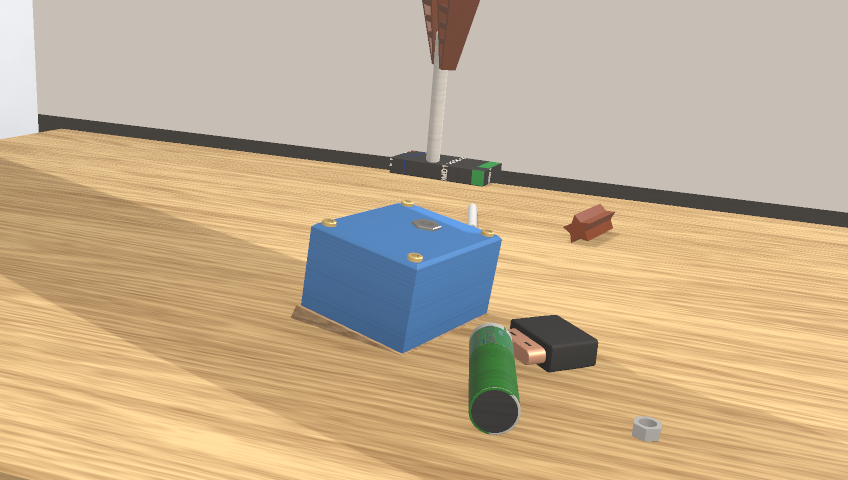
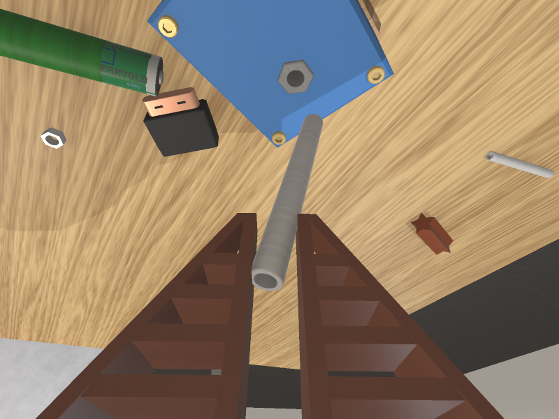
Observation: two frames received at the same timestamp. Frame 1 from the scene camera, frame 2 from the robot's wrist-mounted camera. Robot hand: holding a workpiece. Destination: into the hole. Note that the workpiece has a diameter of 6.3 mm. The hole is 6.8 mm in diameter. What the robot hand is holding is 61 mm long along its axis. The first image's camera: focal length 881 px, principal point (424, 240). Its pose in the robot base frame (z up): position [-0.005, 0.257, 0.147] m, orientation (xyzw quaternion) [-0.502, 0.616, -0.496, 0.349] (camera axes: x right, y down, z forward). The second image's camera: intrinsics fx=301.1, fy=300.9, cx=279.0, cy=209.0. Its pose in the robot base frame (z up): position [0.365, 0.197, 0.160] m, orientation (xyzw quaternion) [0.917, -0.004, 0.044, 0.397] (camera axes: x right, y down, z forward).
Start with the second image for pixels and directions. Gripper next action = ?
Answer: Tilt the workpiece's back end 10.8° to the right and 10.5° away from the viewer, pivoting on its tip. Move the workpiece 5 mm to the left. Then slide it straight in.
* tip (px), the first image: (432, 159)
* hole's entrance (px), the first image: (426, 223)
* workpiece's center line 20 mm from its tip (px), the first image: (436, 120)
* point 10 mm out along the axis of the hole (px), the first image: (430, 203)
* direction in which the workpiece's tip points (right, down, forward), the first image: [-0.07, 0.83, 0.55]
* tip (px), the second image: (313, 123)
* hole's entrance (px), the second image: (295, 78)
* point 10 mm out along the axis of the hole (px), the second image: (296, 92)
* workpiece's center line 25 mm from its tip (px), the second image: (300, 166)
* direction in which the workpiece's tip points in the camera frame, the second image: [0.22, -0.66, 0.72]
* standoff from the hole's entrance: 30 mm
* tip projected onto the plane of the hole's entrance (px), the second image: (308, 76)
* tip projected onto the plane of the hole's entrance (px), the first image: (422, 219)
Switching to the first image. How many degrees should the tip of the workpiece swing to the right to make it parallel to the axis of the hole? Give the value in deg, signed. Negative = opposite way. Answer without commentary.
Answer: -4.3
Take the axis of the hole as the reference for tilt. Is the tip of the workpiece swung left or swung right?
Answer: It's swung right.
